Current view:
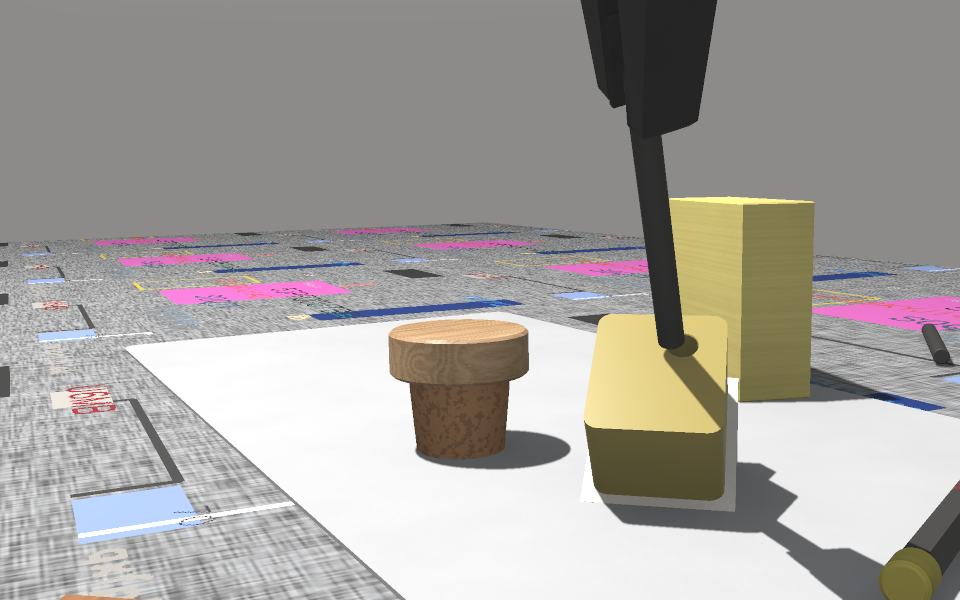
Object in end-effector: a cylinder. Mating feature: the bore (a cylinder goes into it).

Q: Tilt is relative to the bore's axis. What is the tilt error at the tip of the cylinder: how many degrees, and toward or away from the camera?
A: 7° toward the camera

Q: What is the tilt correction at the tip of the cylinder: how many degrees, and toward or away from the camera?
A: 7° away from the camera

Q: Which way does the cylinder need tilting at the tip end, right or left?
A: Left

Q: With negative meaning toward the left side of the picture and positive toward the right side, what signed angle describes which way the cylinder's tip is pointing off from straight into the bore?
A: +3°

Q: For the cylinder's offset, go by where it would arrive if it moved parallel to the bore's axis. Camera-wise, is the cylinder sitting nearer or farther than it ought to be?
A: nearer

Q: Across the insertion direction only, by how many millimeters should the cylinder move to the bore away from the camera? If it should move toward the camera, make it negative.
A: +1.3 mm
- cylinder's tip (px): [671, 342]
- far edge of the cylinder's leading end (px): [671, 334]
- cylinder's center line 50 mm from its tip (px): [651, 180]
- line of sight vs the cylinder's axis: 51°
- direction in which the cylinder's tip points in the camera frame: [0.20, 0.79, 0.57]
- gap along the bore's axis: 2.8 mm
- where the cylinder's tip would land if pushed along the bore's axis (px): [671, 349]
